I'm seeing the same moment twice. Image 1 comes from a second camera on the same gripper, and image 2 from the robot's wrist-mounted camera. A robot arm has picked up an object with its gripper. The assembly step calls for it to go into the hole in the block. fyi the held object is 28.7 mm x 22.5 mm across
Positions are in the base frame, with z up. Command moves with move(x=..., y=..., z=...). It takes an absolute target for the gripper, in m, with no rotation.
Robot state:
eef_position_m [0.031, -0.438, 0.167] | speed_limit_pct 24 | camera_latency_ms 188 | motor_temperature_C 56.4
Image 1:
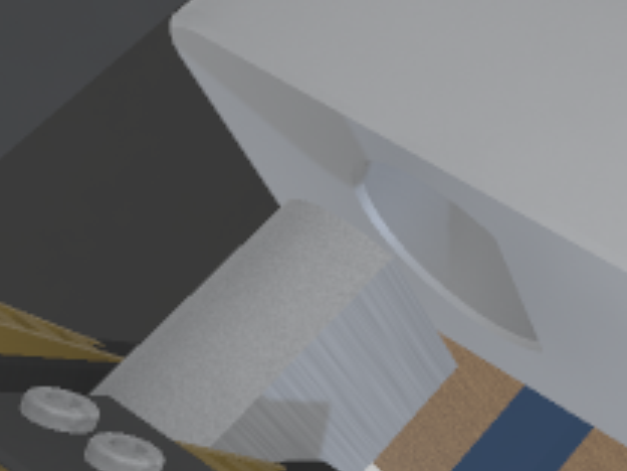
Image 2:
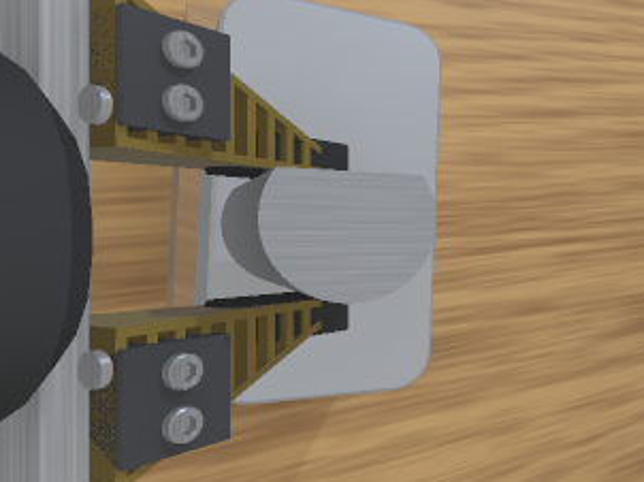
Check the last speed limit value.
24%
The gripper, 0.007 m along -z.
move(x=0.031, y=-0.438, z=0.160)
